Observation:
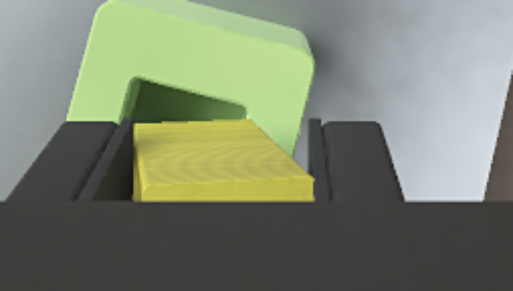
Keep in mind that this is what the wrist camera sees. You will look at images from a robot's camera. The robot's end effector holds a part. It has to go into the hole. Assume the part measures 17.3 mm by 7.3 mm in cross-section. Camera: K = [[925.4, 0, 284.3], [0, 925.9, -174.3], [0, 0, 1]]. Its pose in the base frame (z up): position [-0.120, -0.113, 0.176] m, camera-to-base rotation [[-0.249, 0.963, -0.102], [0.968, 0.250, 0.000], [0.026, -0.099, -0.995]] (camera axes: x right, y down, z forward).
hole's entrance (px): (184, 119)
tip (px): (192, 148)
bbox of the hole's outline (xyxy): [119, 77, 249, 160]
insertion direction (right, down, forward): [-0.03, 0.10, 0.99]
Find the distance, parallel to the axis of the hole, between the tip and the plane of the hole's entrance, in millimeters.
Can't tell exactly from nearly end-on: roughly 7 to 22 mm. A side view would help.
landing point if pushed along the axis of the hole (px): (198, 130)
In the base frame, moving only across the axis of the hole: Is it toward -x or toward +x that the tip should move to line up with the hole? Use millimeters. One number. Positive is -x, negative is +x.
+1.1
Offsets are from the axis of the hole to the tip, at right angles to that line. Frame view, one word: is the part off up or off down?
down
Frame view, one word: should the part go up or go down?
up
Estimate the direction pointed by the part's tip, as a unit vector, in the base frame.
[0.10, -0.15, -0.98]
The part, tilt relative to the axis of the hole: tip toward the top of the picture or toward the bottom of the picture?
down
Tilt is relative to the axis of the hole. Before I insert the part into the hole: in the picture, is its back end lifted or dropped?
Lifted
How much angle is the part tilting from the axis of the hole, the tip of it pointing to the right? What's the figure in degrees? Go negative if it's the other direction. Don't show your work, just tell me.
-10
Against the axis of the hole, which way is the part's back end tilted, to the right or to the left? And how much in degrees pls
right, 10°
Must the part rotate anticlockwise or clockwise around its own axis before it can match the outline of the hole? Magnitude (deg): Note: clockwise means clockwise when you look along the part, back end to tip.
clockwise, 14°
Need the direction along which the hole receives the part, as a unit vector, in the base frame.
[0.00, 0.00, -1.00]
